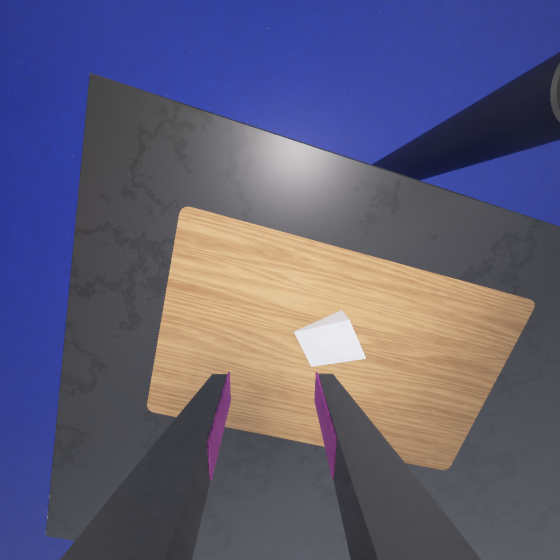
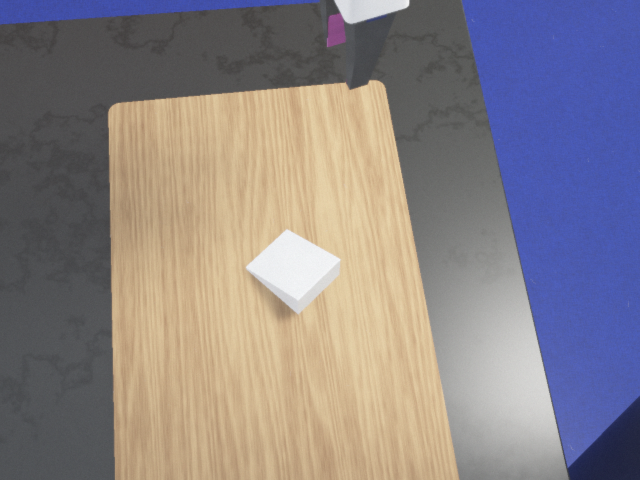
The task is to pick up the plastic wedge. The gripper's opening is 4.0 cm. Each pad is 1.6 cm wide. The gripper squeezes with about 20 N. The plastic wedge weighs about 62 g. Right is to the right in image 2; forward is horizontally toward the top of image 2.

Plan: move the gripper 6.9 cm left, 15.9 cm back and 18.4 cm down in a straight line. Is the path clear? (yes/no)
yes
